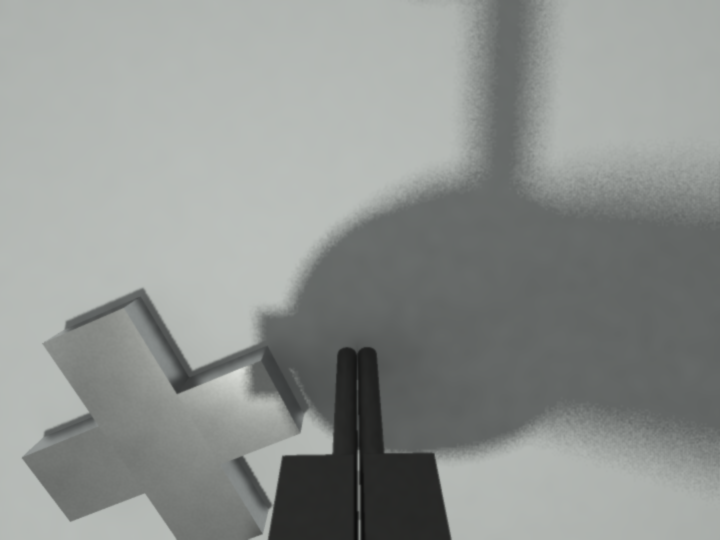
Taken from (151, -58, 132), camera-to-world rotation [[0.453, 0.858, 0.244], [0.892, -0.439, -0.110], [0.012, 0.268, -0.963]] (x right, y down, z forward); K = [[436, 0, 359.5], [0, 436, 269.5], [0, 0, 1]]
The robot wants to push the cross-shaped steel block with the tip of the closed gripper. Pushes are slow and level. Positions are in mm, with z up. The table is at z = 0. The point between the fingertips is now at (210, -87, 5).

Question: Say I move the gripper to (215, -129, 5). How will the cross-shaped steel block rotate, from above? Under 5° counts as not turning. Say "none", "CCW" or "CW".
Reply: CW
